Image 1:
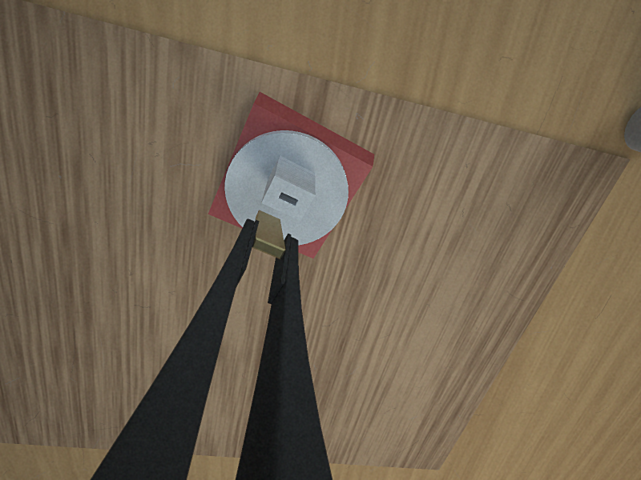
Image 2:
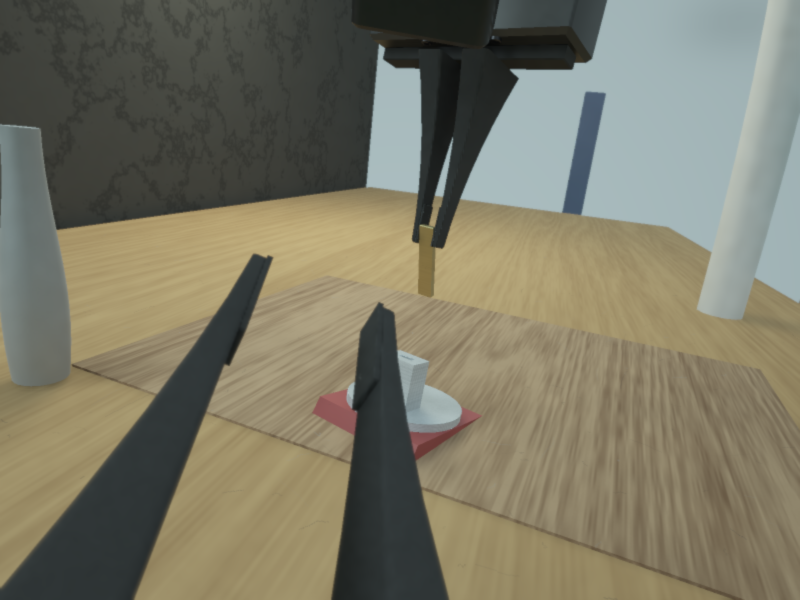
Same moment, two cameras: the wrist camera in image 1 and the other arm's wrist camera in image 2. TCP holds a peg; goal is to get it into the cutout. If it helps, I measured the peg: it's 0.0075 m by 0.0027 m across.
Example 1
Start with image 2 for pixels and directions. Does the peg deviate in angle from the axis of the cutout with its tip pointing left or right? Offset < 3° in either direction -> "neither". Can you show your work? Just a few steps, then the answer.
Tip at (425, 295)
30 mm back along its center line: (427, 235)
If it were straight, that would be at (437, 233)
The difference has a component of 9.6 px left
At about 2.16 px/mm, that's 9.6 / 2.16 = 4.4 mm
Its back end leans asin(4.4 / 30) = 8° that way, so its tip points right
=> right

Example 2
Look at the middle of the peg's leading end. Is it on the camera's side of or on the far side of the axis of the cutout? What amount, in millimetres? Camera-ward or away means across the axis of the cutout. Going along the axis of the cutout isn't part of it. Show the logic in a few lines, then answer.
Image 2: tip at (425, 295), cutout at (406, 357)
Image 1: tip at (267, 217), cutout at (288, 199)
Let g be the gap along the axis, d the offset away from image 2's camera, and s the offset to the right in image 2
s ≈ 3.3 mm
In image 2 it looks 31.0 mm out along the axis: 0.96 g + 0.28 d = 31.0
In image 1 it looks 6.9 mm out along the axis: 0.44 g + 0.87 d + 0.21 s = 6.9
Solving: g = 35.4 mm, d = -10.8 mm
=> 10.8 mm to the camera's side

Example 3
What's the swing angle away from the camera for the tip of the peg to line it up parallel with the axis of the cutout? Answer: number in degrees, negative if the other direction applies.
-16

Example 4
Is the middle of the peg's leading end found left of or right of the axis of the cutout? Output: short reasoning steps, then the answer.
Tip at (425, 295), cutout at (406, 357)
Gap along the axis ≈ 35.4 mm
Pushed straight in, it lands at (412, 364)
Its miss has a component of 6.6 px right
Scale that way ≈ 1.99 px/mm
Offset = 6.6 / 1.99 = 3.3 mm
=> right

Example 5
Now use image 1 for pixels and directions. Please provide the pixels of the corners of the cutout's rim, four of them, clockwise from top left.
(281, 192), (298, 200), (294, 205), (278, 198)

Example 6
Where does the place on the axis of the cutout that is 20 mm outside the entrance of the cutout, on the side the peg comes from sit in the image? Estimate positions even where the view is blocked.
(285, 222)

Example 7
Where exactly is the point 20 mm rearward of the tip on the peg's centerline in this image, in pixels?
(268, 233)

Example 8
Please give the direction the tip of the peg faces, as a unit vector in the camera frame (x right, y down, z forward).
[-0.15, -0.27, 0.95]

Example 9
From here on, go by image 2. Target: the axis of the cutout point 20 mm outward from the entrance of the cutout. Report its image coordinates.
(414, 320)

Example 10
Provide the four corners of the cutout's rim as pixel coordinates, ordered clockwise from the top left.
(398, 355), (402, 354), (414, 359), (411, 360)

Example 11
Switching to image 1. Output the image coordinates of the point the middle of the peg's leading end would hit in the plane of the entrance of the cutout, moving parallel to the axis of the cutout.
(277, 176)

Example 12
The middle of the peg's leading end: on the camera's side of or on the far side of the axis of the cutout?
camera's side
